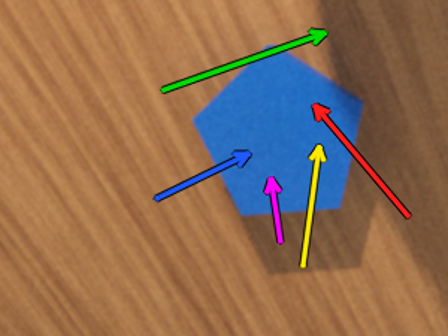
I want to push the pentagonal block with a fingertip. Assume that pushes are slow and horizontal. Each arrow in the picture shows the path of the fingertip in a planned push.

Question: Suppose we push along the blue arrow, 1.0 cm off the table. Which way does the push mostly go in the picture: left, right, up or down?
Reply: right

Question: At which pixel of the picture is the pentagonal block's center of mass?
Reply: [285, 137]

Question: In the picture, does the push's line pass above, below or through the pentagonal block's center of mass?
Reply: Through it

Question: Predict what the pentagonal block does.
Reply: It slides along with almost no turn.
